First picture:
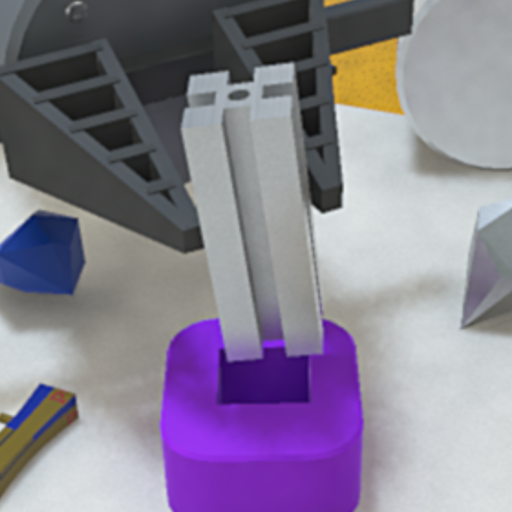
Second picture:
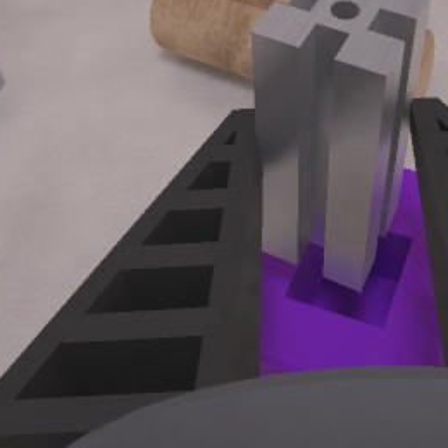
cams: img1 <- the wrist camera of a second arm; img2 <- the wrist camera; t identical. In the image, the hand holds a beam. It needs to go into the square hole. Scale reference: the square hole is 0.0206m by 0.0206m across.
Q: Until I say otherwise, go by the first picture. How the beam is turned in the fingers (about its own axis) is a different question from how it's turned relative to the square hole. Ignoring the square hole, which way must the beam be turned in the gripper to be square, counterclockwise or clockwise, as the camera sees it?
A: It must be turned counterclockwise in the gripper.

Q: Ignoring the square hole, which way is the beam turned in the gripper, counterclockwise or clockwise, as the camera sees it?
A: It's turned clockwise in the gripper.

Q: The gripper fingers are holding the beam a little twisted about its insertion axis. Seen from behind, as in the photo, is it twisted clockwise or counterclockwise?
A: Clockwise

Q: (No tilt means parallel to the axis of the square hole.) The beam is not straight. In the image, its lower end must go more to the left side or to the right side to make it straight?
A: left

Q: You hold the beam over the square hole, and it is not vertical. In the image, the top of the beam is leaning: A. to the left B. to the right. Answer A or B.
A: A

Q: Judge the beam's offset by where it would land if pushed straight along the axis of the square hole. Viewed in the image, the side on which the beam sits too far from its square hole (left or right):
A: Right

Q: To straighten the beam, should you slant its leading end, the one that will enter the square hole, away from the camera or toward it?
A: toward

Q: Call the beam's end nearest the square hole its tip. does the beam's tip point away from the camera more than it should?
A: yes

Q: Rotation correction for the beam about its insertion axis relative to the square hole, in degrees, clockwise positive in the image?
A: -3

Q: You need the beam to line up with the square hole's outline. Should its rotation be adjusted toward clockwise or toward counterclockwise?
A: It should be adjusted toward counterclockwise.
